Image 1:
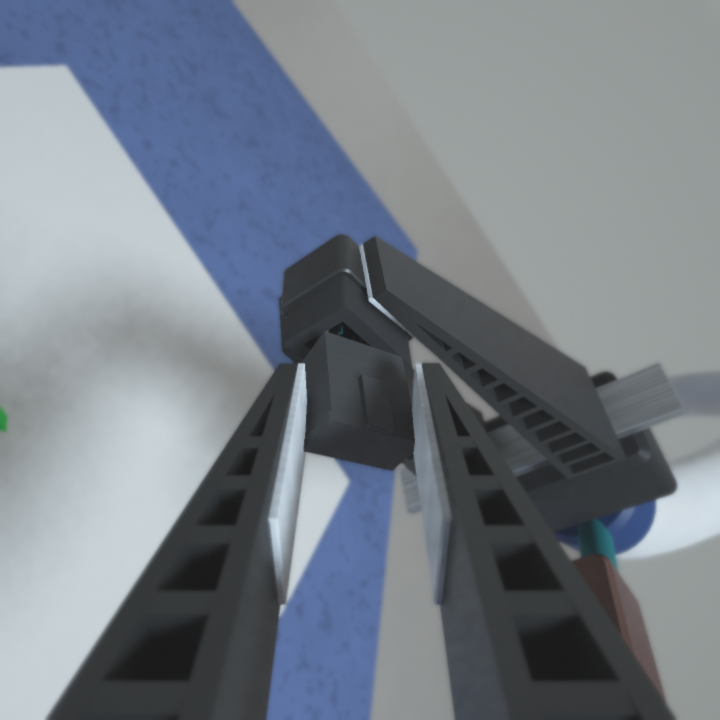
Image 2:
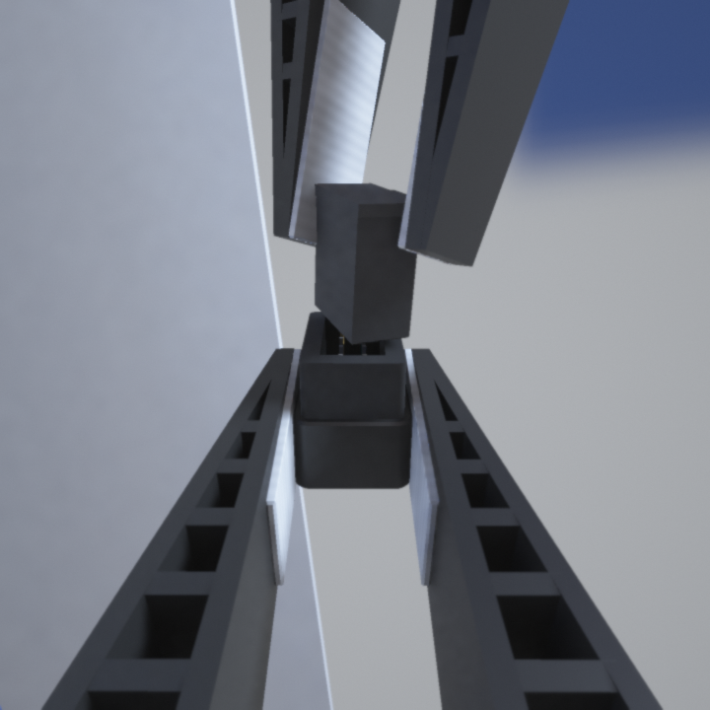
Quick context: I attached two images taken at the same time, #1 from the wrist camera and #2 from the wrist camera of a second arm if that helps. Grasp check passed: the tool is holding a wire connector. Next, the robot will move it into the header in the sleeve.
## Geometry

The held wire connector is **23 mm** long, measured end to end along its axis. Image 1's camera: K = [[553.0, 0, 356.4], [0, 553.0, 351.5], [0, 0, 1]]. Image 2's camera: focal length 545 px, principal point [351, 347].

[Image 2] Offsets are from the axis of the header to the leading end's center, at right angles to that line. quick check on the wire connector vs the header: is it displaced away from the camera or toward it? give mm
away from the camera, 1.3 mm
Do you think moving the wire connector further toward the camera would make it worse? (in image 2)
No
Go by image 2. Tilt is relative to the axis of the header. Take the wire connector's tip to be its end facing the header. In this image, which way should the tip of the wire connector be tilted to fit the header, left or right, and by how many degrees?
Right, 3 degrees
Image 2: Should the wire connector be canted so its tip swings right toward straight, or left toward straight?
Right
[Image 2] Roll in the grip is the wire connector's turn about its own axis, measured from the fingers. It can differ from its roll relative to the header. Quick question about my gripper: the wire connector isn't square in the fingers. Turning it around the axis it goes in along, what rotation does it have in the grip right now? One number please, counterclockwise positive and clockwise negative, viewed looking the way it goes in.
-31°
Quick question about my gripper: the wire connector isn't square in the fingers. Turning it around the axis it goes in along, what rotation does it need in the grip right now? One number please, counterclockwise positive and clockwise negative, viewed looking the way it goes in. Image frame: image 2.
31°
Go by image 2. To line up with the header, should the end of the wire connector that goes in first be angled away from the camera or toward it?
toward
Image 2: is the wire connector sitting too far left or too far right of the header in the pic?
too far right
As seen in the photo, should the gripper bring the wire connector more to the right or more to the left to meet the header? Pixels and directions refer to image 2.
It should bring it more to the left.
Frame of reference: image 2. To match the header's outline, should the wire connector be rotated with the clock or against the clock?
with
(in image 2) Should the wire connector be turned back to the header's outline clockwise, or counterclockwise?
clockwise
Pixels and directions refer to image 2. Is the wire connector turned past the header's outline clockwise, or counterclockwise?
counterclockwise
